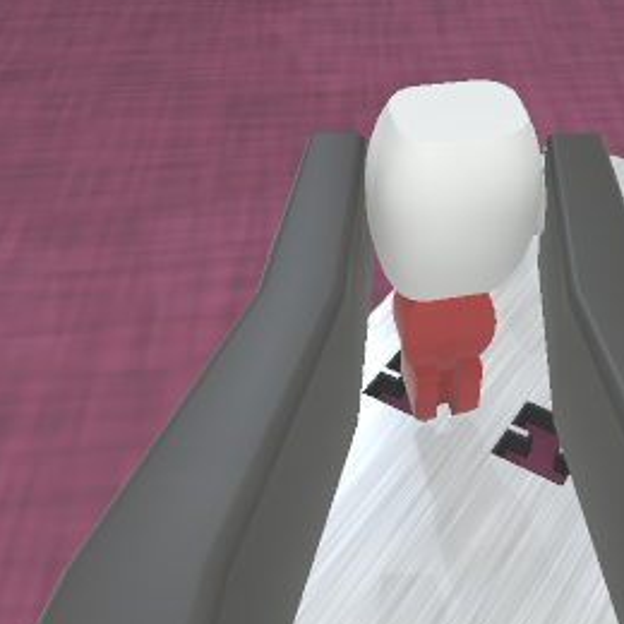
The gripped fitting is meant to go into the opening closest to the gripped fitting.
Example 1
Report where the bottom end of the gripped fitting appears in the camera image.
[438, 398]
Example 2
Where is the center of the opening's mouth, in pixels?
[413, 382]
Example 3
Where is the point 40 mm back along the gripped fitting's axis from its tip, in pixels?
[453, 174]
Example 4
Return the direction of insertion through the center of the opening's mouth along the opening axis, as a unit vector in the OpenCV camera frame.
[0.00, 0.77, 0.64]
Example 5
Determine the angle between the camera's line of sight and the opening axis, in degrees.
42°
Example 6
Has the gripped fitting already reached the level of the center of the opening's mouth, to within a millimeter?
no
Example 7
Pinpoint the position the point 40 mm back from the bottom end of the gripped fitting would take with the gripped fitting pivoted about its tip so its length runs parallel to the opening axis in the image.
[433, 165]
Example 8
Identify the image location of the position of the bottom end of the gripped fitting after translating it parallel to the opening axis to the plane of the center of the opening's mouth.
[438, 416]
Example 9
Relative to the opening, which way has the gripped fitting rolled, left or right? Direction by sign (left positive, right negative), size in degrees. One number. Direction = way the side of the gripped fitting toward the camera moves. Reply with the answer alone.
44
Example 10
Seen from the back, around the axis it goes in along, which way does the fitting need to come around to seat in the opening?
Counterclockwise
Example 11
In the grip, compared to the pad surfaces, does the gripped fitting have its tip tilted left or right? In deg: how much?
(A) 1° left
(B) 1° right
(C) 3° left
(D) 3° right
C
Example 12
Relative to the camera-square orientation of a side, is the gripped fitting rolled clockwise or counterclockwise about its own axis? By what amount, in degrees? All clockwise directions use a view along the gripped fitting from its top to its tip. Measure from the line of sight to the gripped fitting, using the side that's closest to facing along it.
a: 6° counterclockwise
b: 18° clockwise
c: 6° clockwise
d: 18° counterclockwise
d
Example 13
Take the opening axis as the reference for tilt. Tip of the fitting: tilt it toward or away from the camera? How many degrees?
Toward, 3°
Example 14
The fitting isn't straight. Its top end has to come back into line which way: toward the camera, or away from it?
away
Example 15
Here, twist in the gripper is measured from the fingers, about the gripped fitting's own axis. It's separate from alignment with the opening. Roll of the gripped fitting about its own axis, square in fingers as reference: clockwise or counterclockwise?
counterclockwise
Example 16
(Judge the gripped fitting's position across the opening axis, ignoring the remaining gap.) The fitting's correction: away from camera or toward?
Away from the camera.
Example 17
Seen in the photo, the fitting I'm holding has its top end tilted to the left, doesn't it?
No
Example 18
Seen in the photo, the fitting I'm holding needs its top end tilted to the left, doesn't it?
Yes
